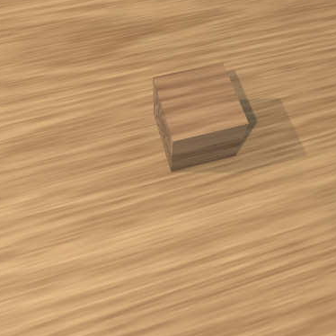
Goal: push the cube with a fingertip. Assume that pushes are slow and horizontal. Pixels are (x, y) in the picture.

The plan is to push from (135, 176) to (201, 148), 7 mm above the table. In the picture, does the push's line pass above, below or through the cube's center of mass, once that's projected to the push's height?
Below it

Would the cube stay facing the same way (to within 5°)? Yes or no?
No
